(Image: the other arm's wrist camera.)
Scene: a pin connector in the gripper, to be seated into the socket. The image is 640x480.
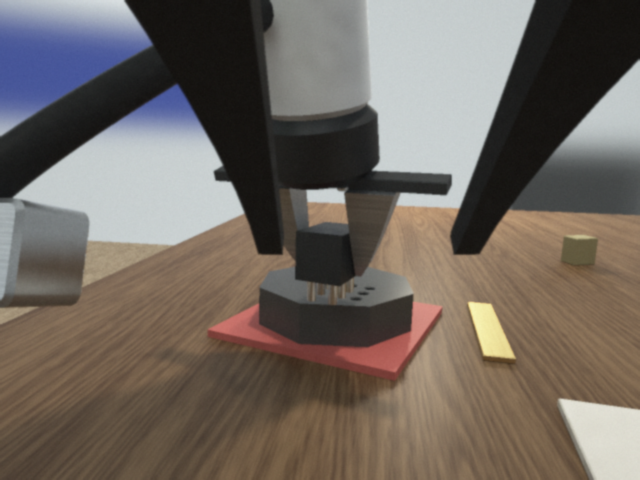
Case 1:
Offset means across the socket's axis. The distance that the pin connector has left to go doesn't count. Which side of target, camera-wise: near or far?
Near.
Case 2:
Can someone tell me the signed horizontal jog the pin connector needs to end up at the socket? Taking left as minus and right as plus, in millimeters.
+13 mm
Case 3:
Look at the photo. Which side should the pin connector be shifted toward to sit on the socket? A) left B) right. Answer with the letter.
B
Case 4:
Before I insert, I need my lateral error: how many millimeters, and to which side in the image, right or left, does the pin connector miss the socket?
13 mm, left
